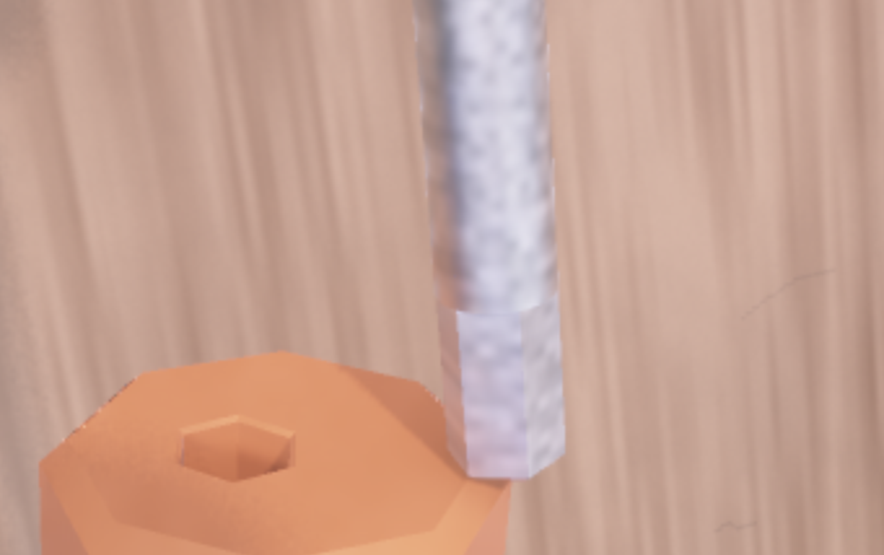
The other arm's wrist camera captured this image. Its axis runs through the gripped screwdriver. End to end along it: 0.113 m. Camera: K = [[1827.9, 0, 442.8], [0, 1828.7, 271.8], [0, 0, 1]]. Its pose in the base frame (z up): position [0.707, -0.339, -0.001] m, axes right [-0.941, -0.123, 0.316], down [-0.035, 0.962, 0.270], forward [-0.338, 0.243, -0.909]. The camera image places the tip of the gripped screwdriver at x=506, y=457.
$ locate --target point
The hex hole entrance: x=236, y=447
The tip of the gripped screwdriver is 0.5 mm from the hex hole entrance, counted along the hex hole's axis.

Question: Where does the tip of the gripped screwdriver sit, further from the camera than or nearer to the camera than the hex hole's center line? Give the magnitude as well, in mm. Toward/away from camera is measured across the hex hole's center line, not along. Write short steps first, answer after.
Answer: Tip at x=506, y=457, hex hole at x=236, y=447
Gap along the axis ≈ 0.5 mm
Pushed straight in, it lands at x=505, y=465
Its miss has a component of 1.7 px nearer to the camera
Scale that way ≈ 9.43 px/mm
Offset = 1.7 / 9.43 = 0.2 mm
=> Nearer, 0.2 mm
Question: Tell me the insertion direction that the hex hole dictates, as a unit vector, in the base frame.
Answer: [-0.10, 0.98, -0.15]
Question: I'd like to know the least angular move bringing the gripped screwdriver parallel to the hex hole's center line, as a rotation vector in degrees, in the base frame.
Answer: [-3, -1, -7]
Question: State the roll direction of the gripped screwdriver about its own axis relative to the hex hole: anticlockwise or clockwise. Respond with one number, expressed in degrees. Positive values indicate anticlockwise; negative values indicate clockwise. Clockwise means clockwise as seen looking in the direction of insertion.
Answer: 16
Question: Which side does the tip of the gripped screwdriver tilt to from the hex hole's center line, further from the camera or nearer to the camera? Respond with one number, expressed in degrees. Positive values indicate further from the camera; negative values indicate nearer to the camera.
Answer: -1
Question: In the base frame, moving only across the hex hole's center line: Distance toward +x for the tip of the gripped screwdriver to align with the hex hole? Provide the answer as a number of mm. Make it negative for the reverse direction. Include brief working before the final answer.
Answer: Move to the right ≈ -14.5 mm, along [-0.95, -0.05, 0.30]
Move further from the camera ≈ 0.2 mm, along [-0.29, -0.18, -0.94]
x: -14.5 × -0.95 + 0.2 × -0.29 = 13.7 mm
=> 13.7
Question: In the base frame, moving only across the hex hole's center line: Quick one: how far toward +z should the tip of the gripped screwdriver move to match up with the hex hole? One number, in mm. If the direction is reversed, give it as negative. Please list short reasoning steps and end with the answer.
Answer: Move to the right ≈ -14.5 mm, along [-0.95, -0.05, 0.30]
Move further from the camera ≈ 0.2 mm, along [-0.29, -0.18, -0.94]
z: -14.5 × 0.3 + 0.2 × -0.94 = -4.5 mm
=> -4.5
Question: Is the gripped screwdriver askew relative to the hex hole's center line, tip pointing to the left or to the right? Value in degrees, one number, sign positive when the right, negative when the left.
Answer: 8
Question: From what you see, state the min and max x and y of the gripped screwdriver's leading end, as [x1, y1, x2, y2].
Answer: [450, 431, 563, 484]
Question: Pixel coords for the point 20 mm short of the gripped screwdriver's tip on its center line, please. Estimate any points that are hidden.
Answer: x=485, y=103
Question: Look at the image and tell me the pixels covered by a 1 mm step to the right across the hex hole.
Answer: 18.7
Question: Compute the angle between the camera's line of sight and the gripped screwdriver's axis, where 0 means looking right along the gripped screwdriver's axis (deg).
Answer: 60°
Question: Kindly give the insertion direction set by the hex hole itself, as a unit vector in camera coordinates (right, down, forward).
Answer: [-0.07, 0.91, 0.41]
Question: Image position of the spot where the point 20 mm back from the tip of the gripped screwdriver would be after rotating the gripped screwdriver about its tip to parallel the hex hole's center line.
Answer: x=541, y=104
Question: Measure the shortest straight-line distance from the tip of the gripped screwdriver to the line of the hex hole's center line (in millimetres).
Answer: 14.5 mm
